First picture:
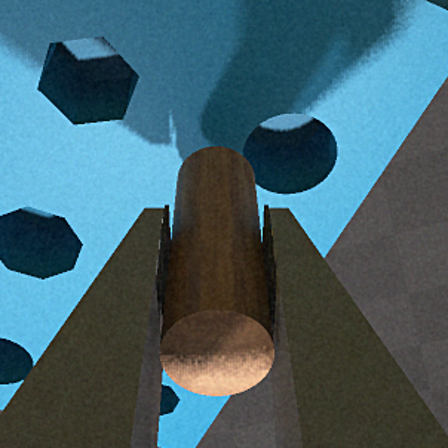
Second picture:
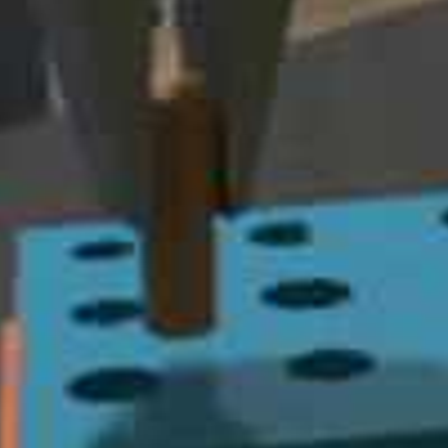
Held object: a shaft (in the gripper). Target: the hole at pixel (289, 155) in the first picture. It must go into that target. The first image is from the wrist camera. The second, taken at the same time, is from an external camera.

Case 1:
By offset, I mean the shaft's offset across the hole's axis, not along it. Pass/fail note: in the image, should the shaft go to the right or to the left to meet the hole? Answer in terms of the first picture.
To the right
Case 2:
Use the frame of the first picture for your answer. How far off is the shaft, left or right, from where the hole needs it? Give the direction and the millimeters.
14.8 mm left
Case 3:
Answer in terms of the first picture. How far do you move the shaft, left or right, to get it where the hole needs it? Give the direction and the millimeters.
14.8 mm right
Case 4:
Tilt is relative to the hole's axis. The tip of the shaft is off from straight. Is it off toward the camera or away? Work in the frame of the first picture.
away
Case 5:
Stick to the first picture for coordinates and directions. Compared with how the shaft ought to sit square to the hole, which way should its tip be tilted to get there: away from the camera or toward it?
Toward it
